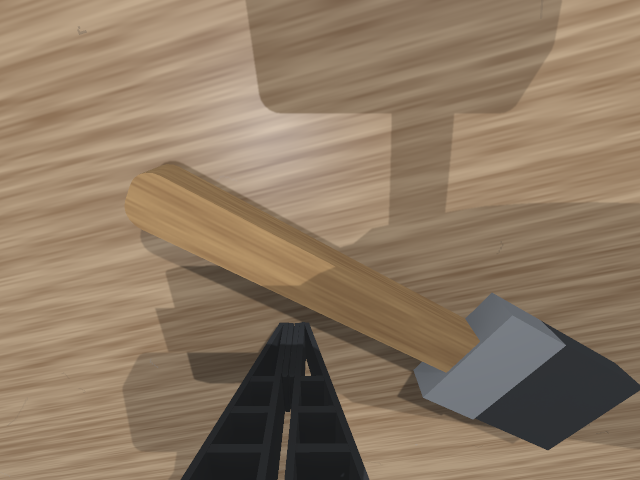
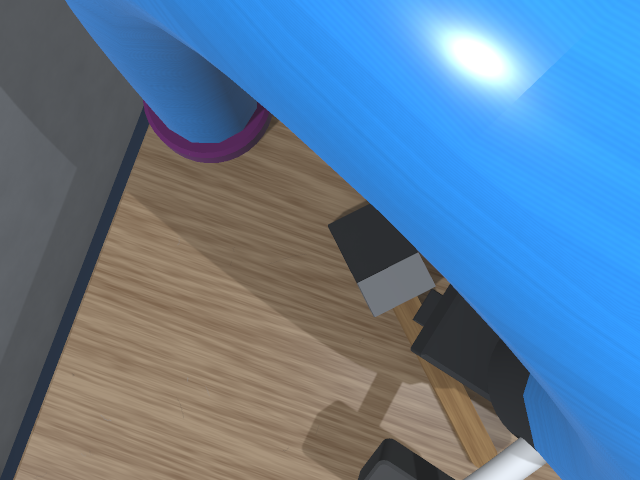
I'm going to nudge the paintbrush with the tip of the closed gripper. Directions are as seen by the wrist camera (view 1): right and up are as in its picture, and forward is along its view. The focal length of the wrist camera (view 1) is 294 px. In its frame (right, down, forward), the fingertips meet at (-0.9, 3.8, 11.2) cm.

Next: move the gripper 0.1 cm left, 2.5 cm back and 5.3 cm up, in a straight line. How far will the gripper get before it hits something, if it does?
About 1.2 cm

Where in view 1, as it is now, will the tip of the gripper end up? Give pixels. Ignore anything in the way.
(285, 187)

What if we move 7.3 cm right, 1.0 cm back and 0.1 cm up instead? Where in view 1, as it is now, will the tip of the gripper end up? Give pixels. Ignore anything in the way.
(503, 346)

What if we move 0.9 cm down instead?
(295, 362)
